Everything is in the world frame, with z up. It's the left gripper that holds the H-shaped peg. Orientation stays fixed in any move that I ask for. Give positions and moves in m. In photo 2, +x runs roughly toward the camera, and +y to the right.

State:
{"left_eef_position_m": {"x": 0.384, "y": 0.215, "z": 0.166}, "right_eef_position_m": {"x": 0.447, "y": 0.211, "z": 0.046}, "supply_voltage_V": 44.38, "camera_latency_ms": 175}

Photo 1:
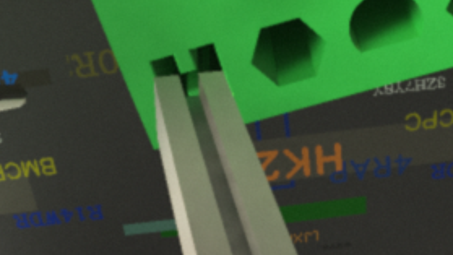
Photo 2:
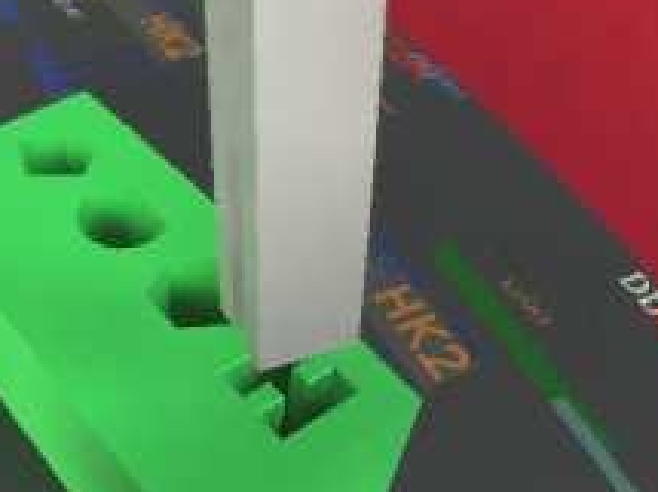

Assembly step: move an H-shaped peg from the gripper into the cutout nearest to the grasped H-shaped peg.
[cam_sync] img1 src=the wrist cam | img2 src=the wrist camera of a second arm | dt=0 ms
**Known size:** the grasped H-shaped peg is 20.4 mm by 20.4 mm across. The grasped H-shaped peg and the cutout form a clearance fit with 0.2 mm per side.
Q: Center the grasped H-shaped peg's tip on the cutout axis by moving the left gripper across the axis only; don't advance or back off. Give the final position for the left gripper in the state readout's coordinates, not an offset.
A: {"x": 0.382, "y": 0.217, "z": 0.166}
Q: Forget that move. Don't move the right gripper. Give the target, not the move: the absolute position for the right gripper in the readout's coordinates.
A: {"x": 0.447, "y": 0.211, "z": 0.046}
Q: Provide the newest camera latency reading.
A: 175 ms
